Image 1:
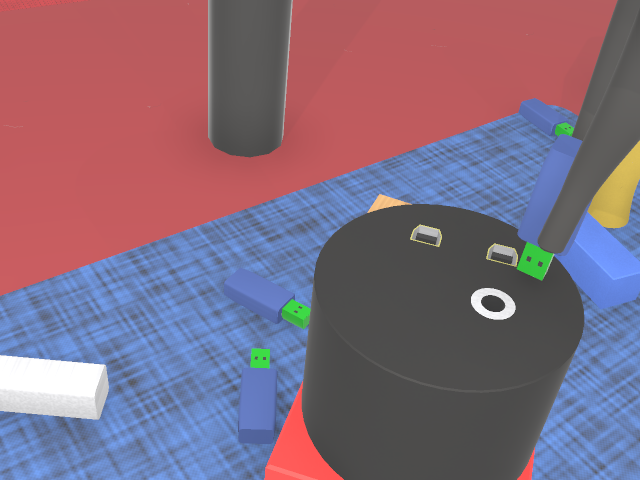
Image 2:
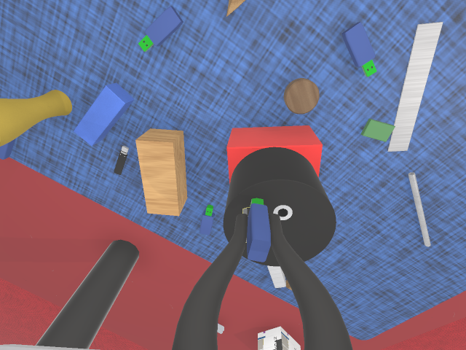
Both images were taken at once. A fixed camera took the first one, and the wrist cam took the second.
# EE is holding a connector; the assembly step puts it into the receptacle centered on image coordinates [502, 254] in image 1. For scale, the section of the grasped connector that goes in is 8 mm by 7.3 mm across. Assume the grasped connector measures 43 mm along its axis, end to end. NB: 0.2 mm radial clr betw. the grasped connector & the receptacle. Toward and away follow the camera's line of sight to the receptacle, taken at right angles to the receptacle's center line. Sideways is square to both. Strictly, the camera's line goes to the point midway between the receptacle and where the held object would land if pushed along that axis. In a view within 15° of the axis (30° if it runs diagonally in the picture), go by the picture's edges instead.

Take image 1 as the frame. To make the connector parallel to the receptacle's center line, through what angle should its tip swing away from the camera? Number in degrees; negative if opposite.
-1
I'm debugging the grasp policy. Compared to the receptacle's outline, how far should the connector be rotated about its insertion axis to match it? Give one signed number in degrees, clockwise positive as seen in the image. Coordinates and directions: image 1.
-14°
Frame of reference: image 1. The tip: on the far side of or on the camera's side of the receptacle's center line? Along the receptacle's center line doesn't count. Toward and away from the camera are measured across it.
Camera's side
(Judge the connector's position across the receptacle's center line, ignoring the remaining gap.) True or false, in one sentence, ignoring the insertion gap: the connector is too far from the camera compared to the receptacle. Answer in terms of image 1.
False, it is not too far from the camera.
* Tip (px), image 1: (533, 268)
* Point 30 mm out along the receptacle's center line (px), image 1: (527, 174)
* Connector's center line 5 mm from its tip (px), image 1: (537, 256)
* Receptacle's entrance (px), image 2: (248, 212)
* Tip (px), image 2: (256, 203)
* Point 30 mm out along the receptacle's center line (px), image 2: (247, 244)
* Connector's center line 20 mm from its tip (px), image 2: (257, 221)
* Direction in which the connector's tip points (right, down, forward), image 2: [0.06, -0.44, 0.90]
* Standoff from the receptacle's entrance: 1.8 mm
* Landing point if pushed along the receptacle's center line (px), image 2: (256, 201)
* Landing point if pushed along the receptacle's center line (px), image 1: (531, 273)
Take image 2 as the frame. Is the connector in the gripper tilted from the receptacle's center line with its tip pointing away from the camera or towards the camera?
Away
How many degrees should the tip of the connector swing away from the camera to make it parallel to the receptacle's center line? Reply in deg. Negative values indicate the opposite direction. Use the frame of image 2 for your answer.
-2
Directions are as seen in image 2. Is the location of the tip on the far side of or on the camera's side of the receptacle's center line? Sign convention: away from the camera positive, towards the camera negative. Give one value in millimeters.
-9.5
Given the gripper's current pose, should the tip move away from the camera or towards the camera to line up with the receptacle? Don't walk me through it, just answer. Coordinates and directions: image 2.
Away
